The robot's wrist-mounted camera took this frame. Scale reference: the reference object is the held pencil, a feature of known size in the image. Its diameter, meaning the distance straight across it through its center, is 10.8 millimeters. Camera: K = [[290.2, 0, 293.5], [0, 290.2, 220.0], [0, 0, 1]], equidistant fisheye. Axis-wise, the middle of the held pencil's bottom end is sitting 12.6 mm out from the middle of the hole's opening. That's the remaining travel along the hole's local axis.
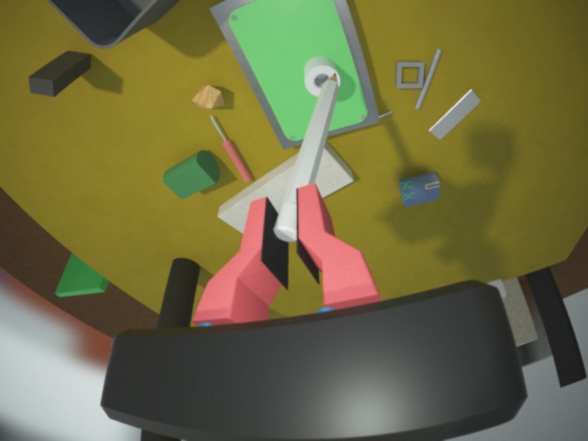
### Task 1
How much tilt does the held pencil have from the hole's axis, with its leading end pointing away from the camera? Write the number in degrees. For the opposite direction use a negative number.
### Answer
-3
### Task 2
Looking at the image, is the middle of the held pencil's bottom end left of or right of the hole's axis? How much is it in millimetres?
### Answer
Right, 10 mm
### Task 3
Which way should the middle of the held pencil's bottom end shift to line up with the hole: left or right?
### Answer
Left
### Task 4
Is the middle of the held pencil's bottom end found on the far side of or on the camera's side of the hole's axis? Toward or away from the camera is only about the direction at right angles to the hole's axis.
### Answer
Camera's side
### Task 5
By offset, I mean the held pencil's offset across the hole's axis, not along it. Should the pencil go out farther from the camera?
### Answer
Yes
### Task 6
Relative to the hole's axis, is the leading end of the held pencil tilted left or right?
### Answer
Right
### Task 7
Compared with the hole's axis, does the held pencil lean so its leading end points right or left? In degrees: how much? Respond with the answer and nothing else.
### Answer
Right, 16°
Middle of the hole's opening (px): [322, 81]
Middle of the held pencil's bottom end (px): [335, 73]
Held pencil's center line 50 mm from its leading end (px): [322, 113]
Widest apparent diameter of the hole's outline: 16 px
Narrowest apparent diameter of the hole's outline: 14 px
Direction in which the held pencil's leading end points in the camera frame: [0.24, -0.82, 0.52]
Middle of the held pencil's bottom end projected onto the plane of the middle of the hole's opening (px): [333, 67]
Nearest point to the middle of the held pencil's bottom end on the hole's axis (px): [324, 88]
